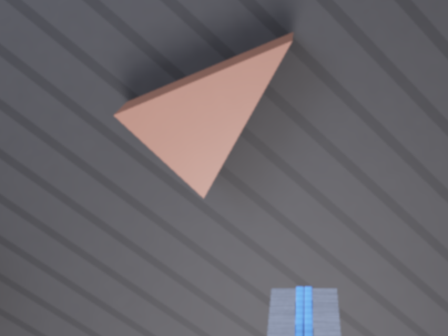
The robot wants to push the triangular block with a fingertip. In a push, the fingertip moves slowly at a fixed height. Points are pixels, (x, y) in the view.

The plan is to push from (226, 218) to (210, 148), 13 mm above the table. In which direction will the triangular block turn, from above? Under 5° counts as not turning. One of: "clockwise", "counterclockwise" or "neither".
clockwise
